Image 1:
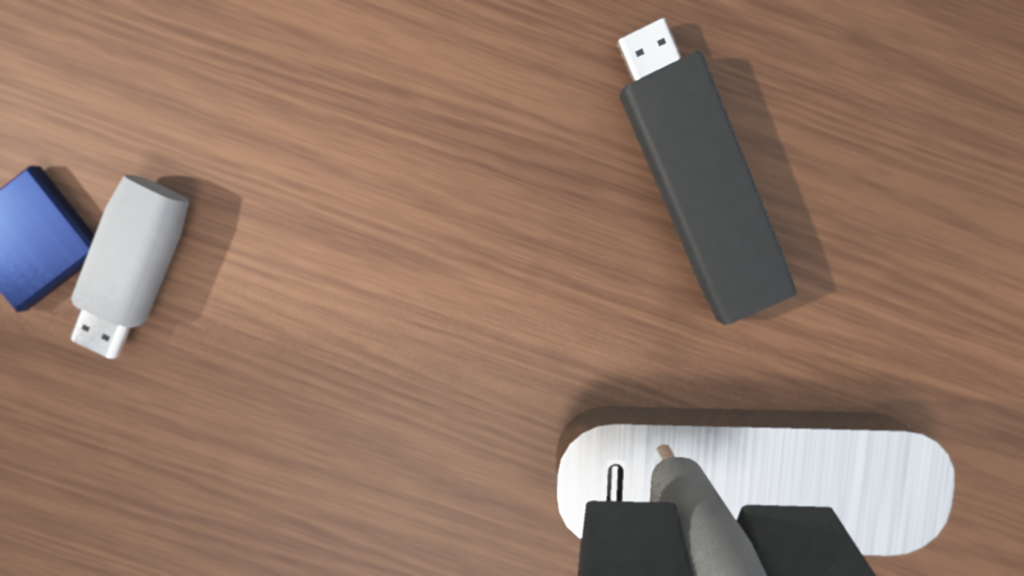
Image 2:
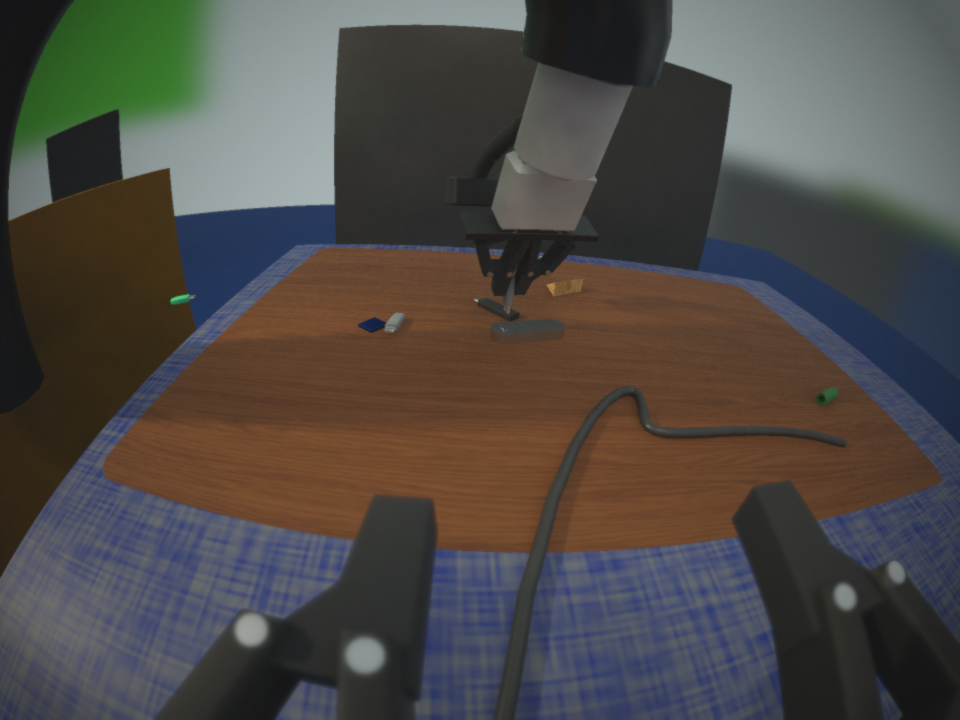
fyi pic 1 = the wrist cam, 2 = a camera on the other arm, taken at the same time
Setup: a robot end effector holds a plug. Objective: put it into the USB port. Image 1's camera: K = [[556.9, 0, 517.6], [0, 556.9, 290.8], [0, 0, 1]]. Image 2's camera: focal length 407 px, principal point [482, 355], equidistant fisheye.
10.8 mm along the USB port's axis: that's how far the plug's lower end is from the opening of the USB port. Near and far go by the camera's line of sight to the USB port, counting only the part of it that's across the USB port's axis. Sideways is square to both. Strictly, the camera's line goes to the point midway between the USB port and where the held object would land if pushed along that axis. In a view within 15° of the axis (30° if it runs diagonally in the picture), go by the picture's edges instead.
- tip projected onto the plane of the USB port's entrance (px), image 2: [505, 323]

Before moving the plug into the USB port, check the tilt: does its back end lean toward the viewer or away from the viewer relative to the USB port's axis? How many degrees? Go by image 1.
0.0°
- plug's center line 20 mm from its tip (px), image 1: [705, 556]
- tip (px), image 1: [662, 471]

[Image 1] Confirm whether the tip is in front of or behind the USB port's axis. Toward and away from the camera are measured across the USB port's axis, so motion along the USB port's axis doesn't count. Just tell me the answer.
in front

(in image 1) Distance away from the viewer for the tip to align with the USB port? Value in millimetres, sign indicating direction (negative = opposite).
5.9
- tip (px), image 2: [506, 311]
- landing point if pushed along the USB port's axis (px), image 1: [646, 440]
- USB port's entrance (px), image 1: [614, 487]
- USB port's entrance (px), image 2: [503, 328]
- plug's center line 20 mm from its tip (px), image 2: [508, 288]
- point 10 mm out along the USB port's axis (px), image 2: [504, 317]
